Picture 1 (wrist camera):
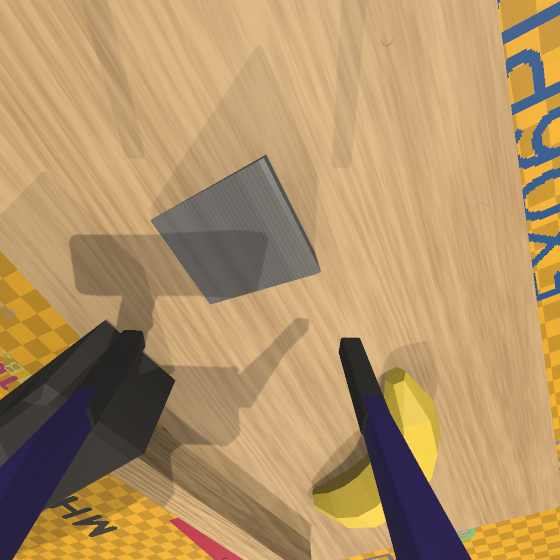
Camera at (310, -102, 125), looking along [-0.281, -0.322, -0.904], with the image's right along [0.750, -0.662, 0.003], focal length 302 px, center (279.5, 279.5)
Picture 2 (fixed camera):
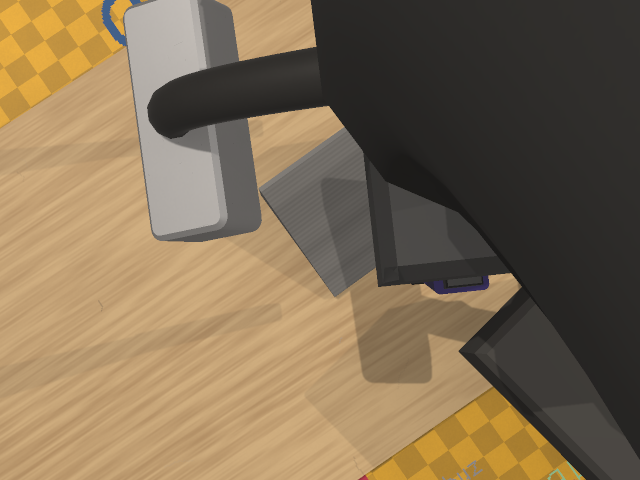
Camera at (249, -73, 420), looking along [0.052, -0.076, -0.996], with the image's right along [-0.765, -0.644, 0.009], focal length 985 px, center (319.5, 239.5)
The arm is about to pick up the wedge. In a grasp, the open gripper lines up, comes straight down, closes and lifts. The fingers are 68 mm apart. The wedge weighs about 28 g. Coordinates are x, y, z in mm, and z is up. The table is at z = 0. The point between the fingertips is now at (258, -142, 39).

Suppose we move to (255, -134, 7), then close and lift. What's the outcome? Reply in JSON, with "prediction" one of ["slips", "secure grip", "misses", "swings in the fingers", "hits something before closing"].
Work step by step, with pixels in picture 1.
Open fingertips: (153, 285) and (308, 291)
Their height above the table: 7 mm
Way in: clear.
The fingers overlap it by 5 mm from their tips.
They meet a corner or a slope.
That's too steep for friction to hold.
Answer: {"prediction": "slips"}
